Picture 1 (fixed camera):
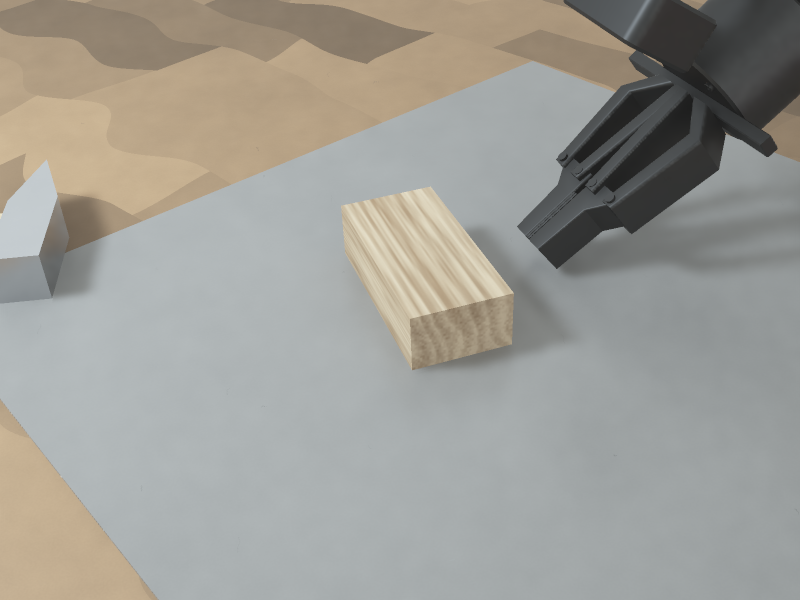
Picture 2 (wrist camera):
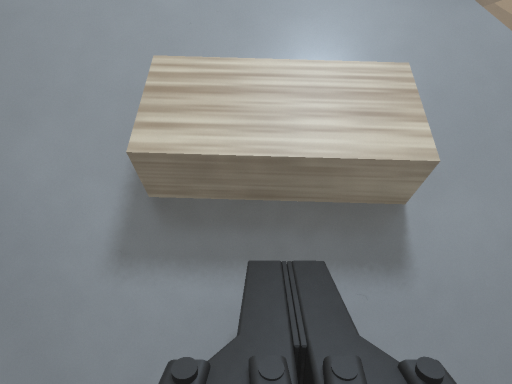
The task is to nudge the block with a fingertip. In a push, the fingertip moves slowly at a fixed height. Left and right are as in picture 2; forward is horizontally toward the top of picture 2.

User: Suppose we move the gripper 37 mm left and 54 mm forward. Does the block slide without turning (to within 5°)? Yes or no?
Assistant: No
